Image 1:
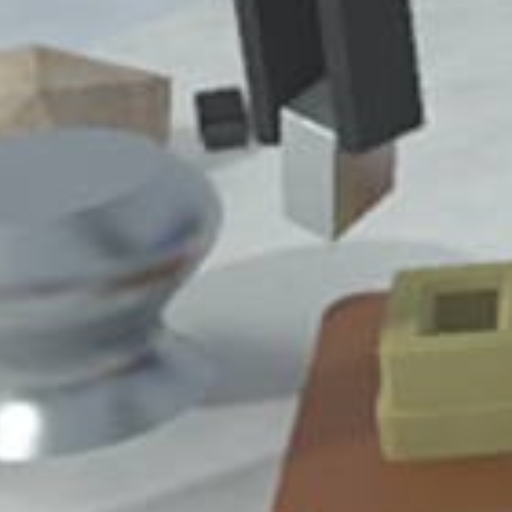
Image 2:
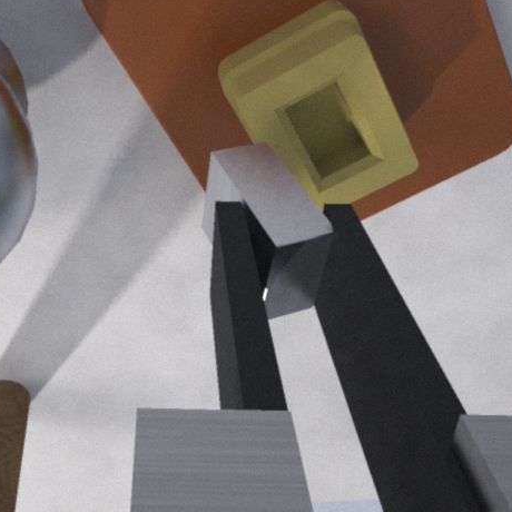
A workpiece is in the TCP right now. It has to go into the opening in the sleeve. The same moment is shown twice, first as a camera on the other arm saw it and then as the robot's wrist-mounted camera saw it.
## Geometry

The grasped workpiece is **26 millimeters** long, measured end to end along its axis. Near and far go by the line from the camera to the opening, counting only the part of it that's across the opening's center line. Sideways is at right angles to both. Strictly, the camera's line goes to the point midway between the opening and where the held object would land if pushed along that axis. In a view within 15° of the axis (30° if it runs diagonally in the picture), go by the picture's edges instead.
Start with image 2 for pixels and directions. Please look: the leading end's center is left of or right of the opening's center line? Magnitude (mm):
left, 22.7 mm
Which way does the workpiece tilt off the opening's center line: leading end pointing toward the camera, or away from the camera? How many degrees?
toward, 18°
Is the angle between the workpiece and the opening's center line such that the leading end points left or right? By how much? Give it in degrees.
left, 12°
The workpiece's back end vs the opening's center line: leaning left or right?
right
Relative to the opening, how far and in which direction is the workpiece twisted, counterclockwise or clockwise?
It's twisted 32° clockwise.
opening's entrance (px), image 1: [464, 304]
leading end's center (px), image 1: [339, 204]
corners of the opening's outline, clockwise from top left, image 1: [434, 284], [499, 278], [496, 325], [427, 331]
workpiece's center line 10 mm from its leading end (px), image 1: [340, 163]
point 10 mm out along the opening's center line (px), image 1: [458, 256]
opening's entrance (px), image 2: [330, 135]
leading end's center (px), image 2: [231, 185]
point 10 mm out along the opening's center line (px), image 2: [343, 156]
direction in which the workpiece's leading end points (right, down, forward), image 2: [-0.35, -0.63, 0.69]
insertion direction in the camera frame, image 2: [-0.04, -0.50, 0.86]
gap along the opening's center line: 17.9 mm
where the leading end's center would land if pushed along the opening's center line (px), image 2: [221, 145]
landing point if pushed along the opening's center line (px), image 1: [353, 289]
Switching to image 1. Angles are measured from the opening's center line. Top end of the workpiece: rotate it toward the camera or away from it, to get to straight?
Away
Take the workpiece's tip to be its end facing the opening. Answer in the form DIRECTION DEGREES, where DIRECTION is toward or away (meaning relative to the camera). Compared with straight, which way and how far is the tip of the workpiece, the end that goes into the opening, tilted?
away 20
